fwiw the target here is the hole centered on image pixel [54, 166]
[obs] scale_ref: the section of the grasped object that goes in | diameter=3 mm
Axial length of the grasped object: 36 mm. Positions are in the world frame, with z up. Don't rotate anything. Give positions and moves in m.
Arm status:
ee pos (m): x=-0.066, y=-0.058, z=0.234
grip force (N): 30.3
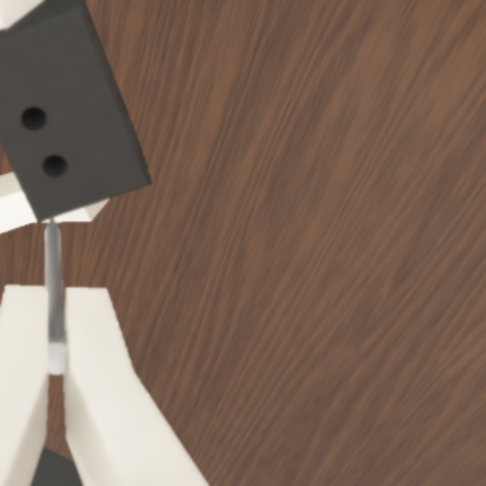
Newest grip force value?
30.3 N
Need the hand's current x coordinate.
-0.066 m
